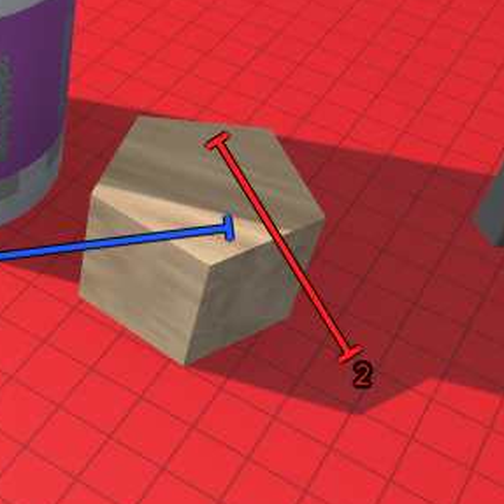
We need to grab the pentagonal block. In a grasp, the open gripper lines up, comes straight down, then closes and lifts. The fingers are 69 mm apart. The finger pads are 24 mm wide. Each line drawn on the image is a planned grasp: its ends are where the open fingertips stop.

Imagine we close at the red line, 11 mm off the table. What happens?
It's held firmly, and lifts cleanly.
